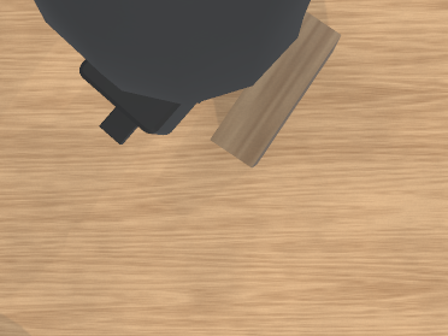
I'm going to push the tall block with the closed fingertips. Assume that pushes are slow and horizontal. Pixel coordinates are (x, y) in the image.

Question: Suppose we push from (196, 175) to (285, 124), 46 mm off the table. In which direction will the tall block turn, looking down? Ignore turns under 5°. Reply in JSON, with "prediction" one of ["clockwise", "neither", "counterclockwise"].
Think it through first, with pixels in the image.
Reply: In the image, it goes mostly right.
The center of mass is at (276, 92).
The push's line passes below the center of mass.
Pushing right, below the center of mass, turns it counterclockwise.
Answer: {"prediction": "counterclockwise"}
